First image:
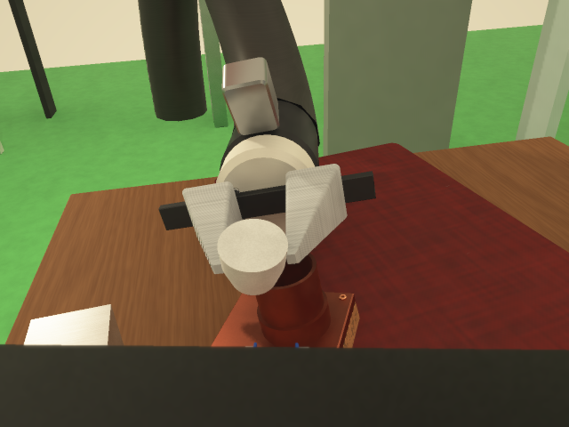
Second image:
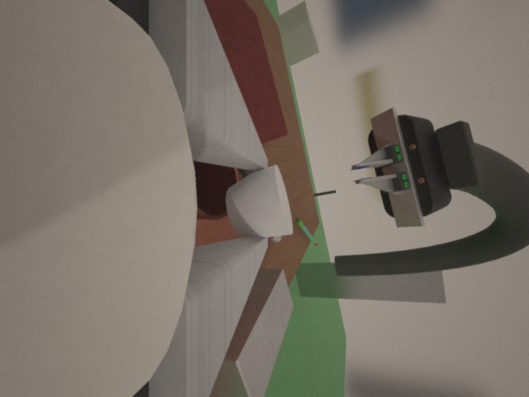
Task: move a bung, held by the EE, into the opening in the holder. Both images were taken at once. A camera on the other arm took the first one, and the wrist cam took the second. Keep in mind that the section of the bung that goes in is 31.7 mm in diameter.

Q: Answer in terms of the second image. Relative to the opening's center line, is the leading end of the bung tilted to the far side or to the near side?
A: near side

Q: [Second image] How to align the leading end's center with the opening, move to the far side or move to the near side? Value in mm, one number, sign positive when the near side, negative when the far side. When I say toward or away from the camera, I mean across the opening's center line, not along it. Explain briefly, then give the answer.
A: The second image: leading end at (236, 210), opening at (216, 181)
The first image: leading end at (253, 275), opening at (282, 267)
Let g be the gap along the axis, d the offset away from the second image's camera, and s the offset downward in the second image
s ≈ 14.1 mm
In the second image it looks 8.6 mm out along the axis: 0.74 g + 0.67 d - 0.07 s = 8.6
In the first image it looks -0.6 mm out along the axis: 0.82 g - 0.56 d + 0.09 s = -0.6
Solving: g = 4.3 mm, d = 9.6 mm
Answer: +9.6
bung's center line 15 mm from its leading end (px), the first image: (253, 257)
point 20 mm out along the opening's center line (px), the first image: (275, 236)
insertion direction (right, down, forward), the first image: [0.20, 0.86, 0.46]
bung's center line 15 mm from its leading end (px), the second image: (265, 203)
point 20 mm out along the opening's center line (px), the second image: (252, 179)
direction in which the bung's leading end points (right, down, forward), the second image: [-0.96, 0.22, 0.20]
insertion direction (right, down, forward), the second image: [-0.88, 0.00, 0.47]
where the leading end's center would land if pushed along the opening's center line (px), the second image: (229, 210)
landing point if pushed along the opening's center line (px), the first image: (255, 282)

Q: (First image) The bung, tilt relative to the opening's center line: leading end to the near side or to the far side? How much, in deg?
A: 19° to the far side

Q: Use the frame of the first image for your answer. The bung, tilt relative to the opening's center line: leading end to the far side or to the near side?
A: far side
